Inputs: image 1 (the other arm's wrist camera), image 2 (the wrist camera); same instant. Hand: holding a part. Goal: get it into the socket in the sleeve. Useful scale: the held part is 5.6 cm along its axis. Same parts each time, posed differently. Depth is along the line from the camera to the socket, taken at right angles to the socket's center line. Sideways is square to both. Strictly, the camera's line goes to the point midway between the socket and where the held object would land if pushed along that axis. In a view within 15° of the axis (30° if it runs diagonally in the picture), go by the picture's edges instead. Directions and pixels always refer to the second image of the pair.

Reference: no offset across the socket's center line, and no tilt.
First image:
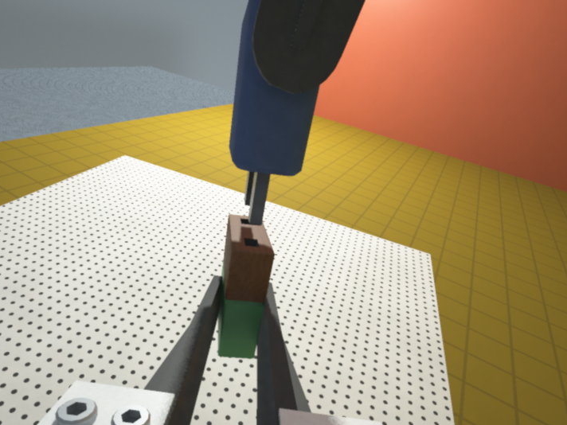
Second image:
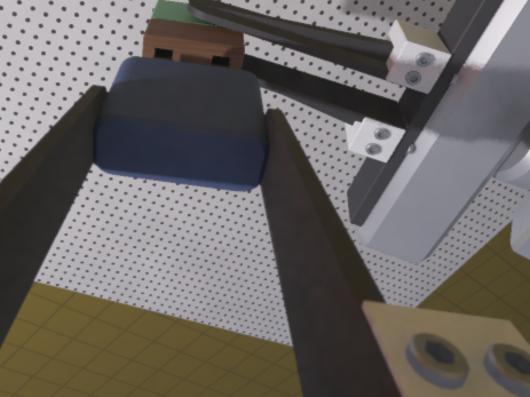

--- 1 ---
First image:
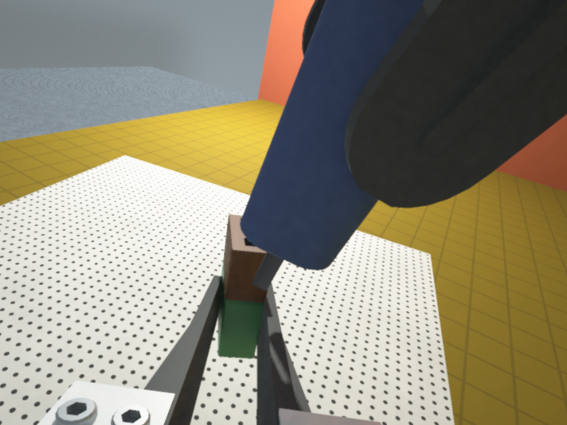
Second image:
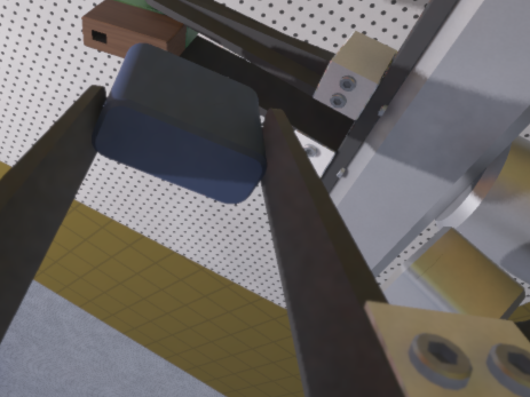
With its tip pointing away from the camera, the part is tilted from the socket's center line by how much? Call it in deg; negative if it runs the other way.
+19
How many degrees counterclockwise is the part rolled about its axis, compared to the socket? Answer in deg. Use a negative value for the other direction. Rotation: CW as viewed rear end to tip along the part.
-17
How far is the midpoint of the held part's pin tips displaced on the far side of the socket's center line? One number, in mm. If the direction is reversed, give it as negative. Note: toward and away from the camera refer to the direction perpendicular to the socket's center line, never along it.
-19.6
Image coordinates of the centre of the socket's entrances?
(123, 44)
